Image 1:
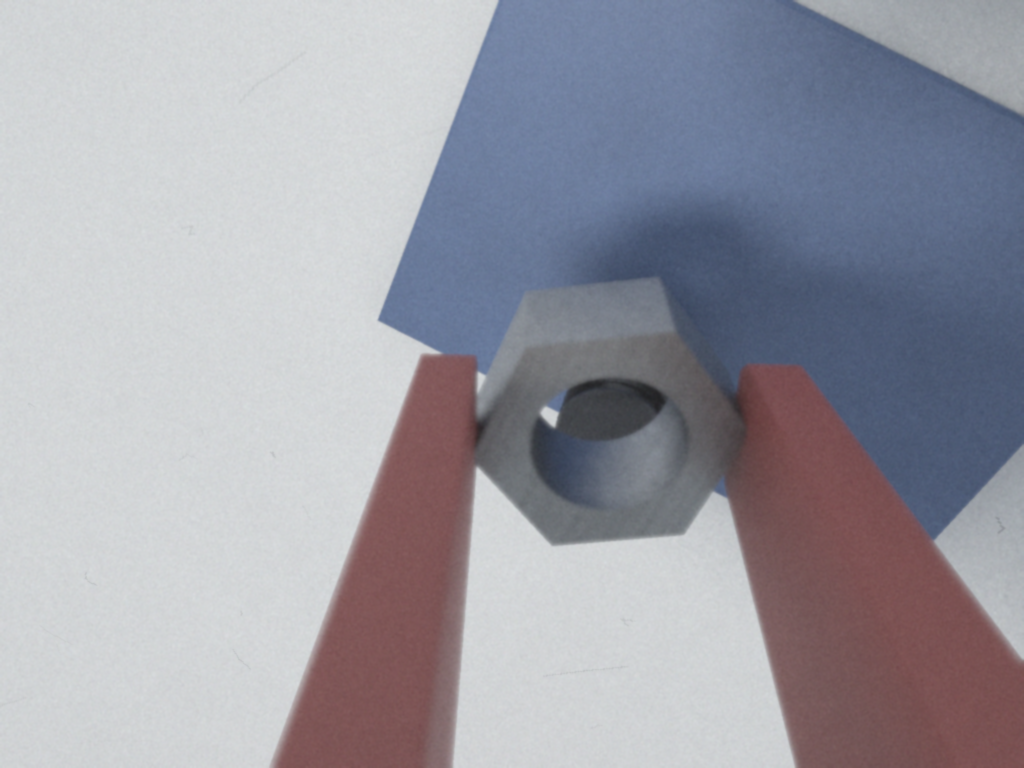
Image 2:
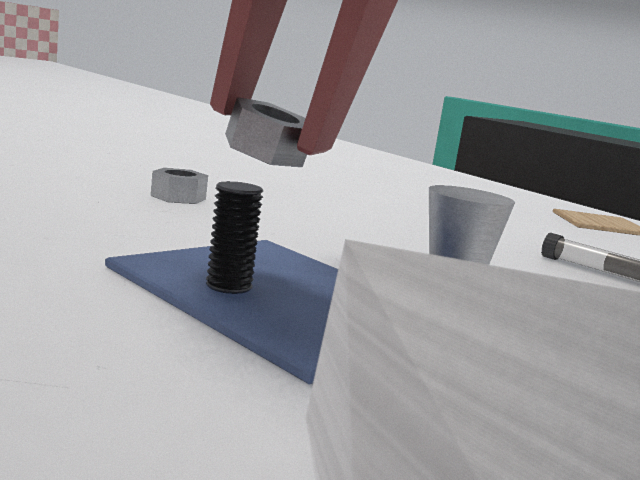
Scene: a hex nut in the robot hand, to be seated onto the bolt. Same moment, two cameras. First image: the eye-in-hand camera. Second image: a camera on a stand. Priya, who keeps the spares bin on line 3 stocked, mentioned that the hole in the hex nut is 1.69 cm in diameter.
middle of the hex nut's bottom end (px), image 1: (601, 381)
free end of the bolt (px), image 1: (609, 440)
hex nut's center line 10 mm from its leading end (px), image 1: (607, 427)
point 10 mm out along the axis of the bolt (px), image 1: (596, 481)
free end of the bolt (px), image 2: (240, 186)
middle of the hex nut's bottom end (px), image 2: (263, 151)
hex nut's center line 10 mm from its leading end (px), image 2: (272, 123)
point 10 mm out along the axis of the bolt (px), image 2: (243, 155)
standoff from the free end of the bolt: 10.4 mm
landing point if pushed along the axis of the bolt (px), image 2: (259, 181)
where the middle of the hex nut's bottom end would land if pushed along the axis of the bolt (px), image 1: (614, 344)
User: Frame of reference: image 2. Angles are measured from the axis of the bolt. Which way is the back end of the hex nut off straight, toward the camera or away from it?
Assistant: Toward the camera, by 7°.
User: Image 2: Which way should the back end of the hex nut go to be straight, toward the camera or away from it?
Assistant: Away from the camera, by 7°.
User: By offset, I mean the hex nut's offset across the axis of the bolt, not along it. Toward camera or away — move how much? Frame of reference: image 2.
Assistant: 13.1 mm toward the camera.
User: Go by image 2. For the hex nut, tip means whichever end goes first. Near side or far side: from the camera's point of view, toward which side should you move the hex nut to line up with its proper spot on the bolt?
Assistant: Near side
